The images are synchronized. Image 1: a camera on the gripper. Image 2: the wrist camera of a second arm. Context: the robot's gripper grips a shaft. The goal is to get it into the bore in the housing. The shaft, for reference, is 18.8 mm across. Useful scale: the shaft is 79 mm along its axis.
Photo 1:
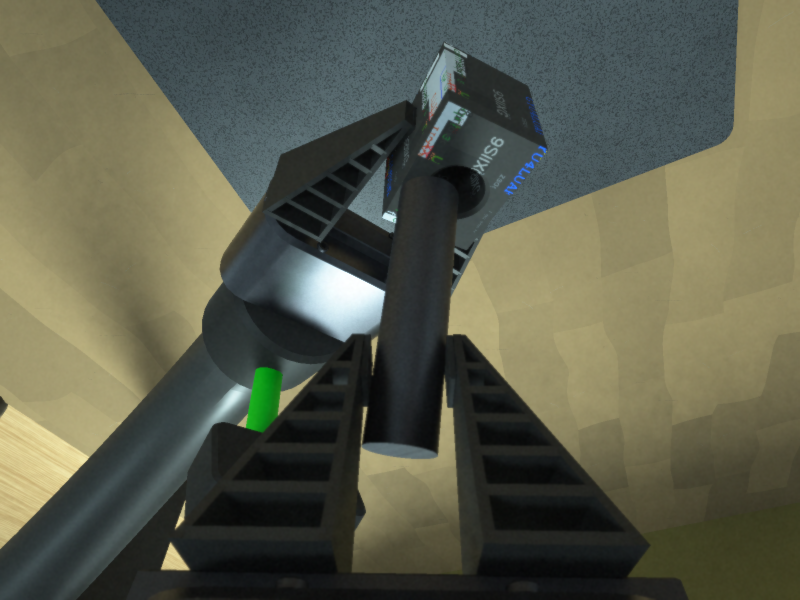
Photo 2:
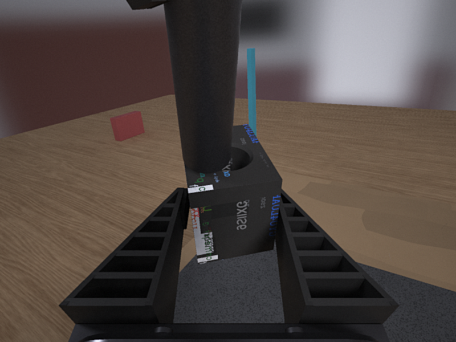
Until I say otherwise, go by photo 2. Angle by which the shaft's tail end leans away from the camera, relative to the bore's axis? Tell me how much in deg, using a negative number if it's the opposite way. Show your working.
If it were straight, the shaft would be seen about 58° from end-on
It's seen about 44° from end-on
Its tail end leans 58 - 44 = 14° nearer to the camera, so its tip points further from the camera
Answer: -14
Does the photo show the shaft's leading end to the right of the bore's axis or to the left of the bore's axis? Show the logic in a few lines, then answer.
Tip at (206, 155), bore at (226, 155)
Gap along the axis ≈ 3.2 mm
Pushed straight in, it lands at (207, 162)
Its miss has a component of 19.6 px to the left
Scale that way ≈ 2.48 px/mm
Offset = 19.6 / 2.48 = 7.9 mm
Answer: left
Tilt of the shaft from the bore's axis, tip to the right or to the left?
left
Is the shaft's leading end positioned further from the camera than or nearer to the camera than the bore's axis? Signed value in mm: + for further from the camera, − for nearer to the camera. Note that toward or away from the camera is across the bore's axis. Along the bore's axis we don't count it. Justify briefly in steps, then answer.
Photo 2: tip at (206, 155), bore at (226, 155)
Photo 1: tip at (429, 196), bore at (456, 193)
Let g be the gap along the axis, d the offset away from photo 2's camera, and s the offset to the right in photo 2
s ≈ -7.9 mm
In photo 2 it looks 0.4 mm out along the axis: 0.84 g + 0.54 d + 0.02 s = 0.4
In photo 1 it looks 0.0 mm out along the axis: 0.61 g - 0.58 d + 0.54 s = 0.0
Solving: g = 3.2 mm, d = -4.0 mm
Answer: -4.0
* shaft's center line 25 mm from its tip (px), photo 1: (421, 262)
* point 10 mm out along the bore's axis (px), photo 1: (457, 213)
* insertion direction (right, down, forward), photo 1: [0.02, -0.77, 0.64]
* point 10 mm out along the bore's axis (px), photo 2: (226, 133)
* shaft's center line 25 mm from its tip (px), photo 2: (205, 100)
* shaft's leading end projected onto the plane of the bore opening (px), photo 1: (429, 190)
